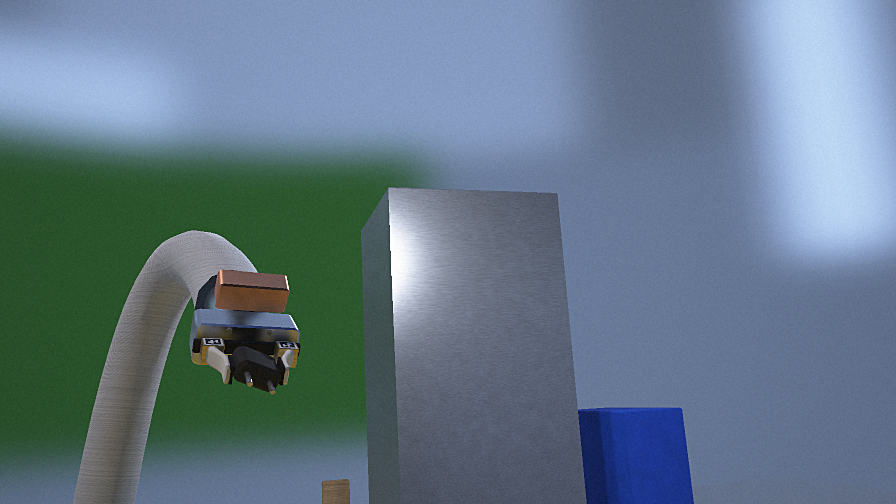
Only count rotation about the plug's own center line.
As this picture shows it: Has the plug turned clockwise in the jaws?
yes

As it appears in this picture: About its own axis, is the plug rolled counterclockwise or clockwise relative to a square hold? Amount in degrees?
clockwise, 20°

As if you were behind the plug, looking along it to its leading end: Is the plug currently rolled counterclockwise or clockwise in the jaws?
counterclockwise

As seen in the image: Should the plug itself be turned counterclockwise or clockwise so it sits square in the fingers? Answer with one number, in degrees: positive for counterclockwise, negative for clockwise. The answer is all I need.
20
